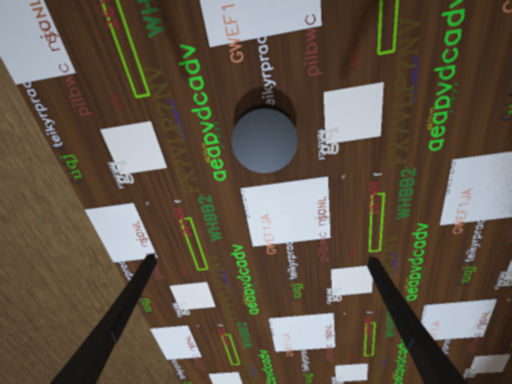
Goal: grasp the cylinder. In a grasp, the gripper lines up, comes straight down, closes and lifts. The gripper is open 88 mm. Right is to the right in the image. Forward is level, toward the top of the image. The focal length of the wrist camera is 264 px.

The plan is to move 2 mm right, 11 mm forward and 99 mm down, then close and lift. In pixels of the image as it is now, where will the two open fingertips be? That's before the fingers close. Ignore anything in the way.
(205, 152) and (326, 153)

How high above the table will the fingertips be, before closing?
13 mm

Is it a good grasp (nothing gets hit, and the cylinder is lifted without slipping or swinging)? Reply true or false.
true

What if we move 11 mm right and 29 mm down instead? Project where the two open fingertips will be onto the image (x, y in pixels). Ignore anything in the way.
(196, 219) and (369, 221)
